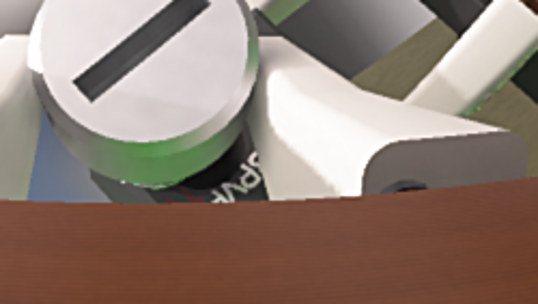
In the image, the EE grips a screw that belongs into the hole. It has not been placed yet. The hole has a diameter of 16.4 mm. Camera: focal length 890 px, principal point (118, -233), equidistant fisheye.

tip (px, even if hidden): (155, 148)
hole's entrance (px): (201, 143)
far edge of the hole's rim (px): (209, 103)
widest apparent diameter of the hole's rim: 91 px
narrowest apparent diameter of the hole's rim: 84 px
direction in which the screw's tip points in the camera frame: [0.07, 0.65, 0.75]
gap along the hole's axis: 1 mm
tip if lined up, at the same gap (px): (201, 142)
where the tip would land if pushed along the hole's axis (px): (155, 149)

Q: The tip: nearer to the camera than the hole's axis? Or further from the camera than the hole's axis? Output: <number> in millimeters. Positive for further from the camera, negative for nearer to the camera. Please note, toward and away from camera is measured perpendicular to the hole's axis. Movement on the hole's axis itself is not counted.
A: -3

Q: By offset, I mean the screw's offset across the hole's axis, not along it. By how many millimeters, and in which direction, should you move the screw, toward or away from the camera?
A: 3 mm away from the camera

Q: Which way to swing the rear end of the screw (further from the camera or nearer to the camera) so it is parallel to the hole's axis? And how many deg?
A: further, 1°

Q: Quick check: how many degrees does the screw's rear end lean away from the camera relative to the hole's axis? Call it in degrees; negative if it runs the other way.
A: -1

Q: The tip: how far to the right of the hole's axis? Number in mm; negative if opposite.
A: -8

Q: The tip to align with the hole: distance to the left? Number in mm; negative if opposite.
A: -8
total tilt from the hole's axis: 4°
